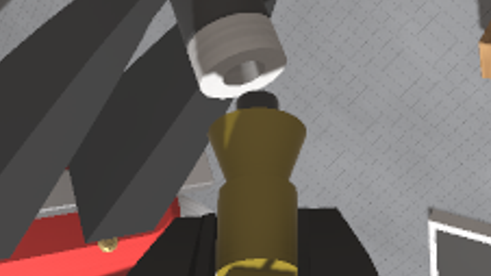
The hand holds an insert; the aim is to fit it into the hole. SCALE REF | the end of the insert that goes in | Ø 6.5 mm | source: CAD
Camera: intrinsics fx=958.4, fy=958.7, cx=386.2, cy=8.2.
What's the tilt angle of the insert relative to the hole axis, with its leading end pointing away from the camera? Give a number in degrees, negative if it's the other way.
10
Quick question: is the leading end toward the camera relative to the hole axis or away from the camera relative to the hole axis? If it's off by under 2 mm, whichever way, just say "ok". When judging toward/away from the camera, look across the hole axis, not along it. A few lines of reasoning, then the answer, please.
Leading end at (257, 101), hole at (244, 73)
Gap along the axis ≈ 7.4 mm
Pushed straight in, it lands at (242, 61)
Its miss has a component of 12.1 px toward the camera
Scale that way ≈ 2.89 px/mm
Offset = 12.1 / 2.89 = 4.2 mm
Answer: toward
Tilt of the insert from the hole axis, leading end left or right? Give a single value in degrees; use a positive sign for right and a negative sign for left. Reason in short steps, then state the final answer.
Leading end at (257, 101)
20 mm back along its center line: (257, 220)
If it were straight, that would be at (302, 218)
The difference has a component of 41.7 px left
At about 7.1 px/mm, that's 41.7 / 7.1 = 5.9 mm
Its tail end leans asin(5.9 / 20) = 17° that way, so its leading end points right
Answer: 17
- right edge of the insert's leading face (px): (278, 98)
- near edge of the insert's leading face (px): (254, 89)
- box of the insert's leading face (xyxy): [236, 89, 278, 112]
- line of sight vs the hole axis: 63°
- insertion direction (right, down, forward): [-0.38, -0.80, 0.46]
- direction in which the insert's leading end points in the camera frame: [-0.09, -0.78, 0.62]
